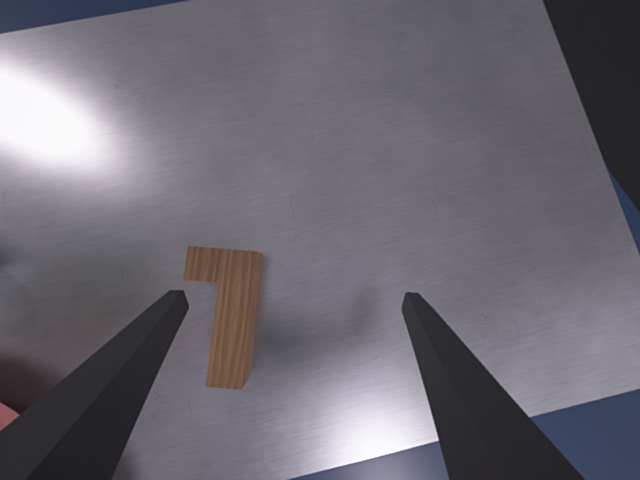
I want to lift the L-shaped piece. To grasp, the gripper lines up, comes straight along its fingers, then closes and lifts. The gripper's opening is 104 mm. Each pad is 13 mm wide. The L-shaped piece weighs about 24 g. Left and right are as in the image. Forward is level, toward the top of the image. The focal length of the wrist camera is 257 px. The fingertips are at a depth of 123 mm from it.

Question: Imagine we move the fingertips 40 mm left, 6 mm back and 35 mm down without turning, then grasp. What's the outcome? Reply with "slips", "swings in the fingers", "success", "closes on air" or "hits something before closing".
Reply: success

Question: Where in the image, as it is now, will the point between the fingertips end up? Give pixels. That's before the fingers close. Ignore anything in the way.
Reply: [234, 303]

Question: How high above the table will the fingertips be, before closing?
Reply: 15 mm
